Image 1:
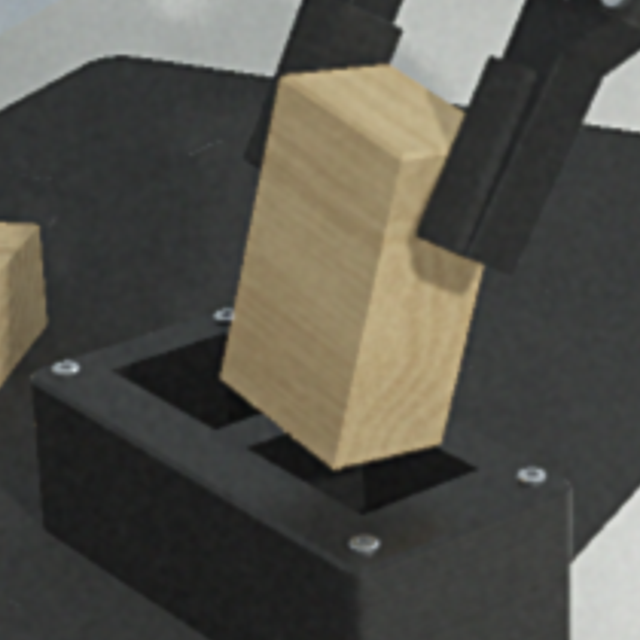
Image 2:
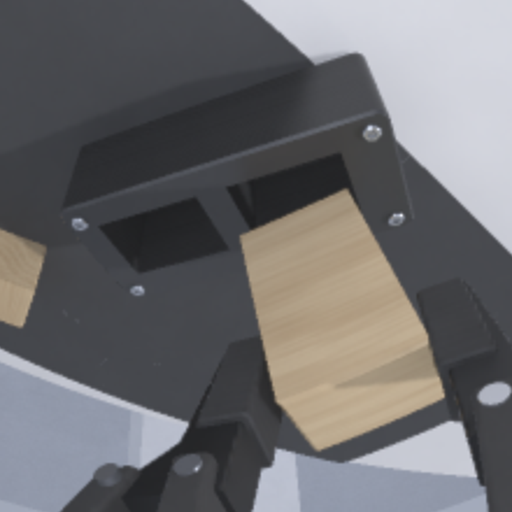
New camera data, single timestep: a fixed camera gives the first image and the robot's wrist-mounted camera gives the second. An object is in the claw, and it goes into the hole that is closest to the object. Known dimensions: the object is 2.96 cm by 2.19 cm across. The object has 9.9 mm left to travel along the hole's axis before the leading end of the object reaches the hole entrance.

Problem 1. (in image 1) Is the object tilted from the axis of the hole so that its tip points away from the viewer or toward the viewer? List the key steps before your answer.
If it were straight, the object would be seen about 64° from end-on
It's seen about 62° from end-on
Its rear end leans 64 - 62 = 2° toward the viewer, so its tip points away from the viewer
Answer: away
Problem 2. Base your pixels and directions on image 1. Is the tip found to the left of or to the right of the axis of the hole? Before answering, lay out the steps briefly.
Tip at (329, 414), hole at (361, 458)
Gap along the axis ≈ 9.9 mm
Pushed straight in, it lands at (331, 470)
Its miss has a component of 30.4 px to the left
Scale that way ≈ 6.23 px/mm
Offset = 30.4 / 6.23 = 4.9 mm
Answer: left
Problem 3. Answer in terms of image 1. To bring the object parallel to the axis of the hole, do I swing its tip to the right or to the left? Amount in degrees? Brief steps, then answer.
Tip at (329, 414)
50 mm back along its center line: (391, 129)
If it were straight, that would be at (316, 118)
The difference has a component of 74.2 px to the right
At about 6.61 px/mm, that's 74.2 / 6.61 = 11.2 mm
Its rear end leans asin(11.2 / 50) = 13° that way, so its tip points to the left
Answer: right, 13°
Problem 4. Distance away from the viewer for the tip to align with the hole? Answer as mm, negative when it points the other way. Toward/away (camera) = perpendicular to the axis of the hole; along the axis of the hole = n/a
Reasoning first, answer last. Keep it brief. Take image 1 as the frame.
Image 1: tip at (329, 414), hole at (361, 458)
Image 2: tip at (307, 241), hole at (296, 200)
Let g be the gap along the axis, d the offset away from image 1's camera, and s the offset to the right in image 1
s ≈ -4.9 mm
In image 1 it looks 7.1 mm out along the axis: 0.89 g + 0.45 d = 7.1
In image 2 it looks 1.4 mm across the axis (right is positive): -0.91 d + 0.41 s = 1.4
Solving: g = 9.9 mm, d = -3.7 mm
Answer: 3.7
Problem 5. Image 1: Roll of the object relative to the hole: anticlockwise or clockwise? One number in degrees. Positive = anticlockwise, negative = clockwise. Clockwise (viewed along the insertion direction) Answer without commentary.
1
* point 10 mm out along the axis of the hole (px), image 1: (359, 402)
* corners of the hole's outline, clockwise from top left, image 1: (245, 447), (360, 405), (479, 469), (362, 515)
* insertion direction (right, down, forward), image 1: [0.00, 0.92, 0.40]
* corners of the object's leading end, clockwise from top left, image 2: (243, 235), (344, 190), (365, 246), (273, 286)
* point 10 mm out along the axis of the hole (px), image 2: (300, 227)
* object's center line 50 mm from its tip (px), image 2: (363, 388)
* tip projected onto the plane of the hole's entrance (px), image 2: (303, 214)
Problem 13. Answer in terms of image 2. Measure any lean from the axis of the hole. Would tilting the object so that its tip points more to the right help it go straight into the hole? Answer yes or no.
yes
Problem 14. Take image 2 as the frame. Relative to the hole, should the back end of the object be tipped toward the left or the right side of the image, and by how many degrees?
Toward the left side, 8 degrees
